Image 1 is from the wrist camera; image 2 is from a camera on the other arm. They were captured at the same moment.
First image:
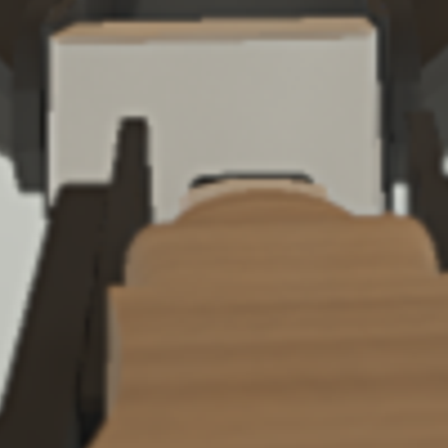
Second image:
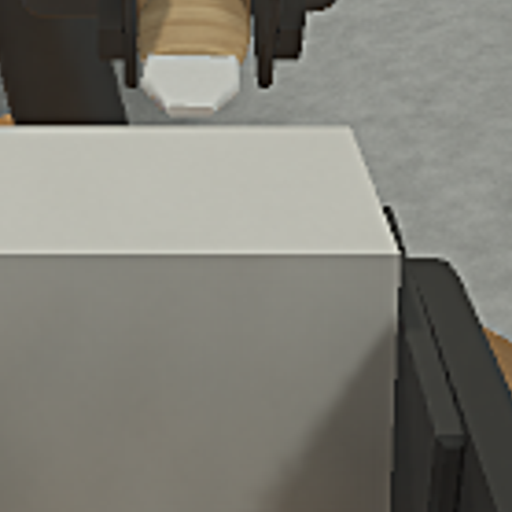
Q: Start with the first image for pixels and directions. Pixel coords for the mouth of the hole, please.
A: (252, 195)
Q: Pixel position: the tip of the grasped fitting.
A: (252, 187)
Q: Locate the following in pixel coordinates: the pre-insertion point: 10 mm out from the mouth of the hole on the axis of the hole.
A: (250, 221)
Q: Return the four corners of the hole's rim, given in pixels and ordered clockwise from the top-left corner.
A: (192, 180), (310, 177), (311, 210), (193, 213)
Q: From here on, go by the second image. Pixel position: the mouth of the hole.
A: (194, 191)
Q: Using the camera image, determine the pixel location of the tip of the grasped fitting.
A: (189, 110)
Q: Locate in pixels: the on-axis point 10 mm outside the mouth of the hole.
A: (189, 127)
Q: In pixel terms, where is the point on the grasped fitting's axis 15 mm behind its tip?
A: (192, 48)
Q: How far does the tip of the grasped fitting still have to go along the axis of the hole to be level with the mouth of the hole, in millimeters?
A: 22.8 mm
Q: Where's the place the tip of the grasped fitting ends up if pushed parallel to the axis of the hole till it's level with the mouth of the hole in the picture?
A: (200, 251)
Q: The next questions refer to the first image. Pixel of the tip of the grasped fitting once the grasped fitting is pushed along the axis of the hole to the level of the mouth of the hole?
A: (256, 134)
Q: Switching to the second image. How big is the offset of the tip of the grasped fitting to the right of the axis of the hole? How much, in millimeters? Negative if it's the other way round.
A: 0.1
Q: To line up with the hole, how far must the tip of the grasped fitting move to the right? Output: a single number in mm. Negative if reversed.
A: -0.1
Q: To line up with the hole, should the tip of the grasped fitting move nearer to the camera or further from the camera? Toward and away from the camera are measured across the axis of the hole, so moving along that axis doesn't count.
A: nearer
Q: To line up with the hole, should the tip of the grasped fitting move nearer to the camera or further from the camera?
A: nearer
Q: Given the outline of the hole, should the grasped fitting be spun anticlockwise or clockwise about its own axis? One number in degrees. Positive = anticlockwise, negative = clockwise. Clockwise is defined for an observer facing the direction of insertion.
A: 0
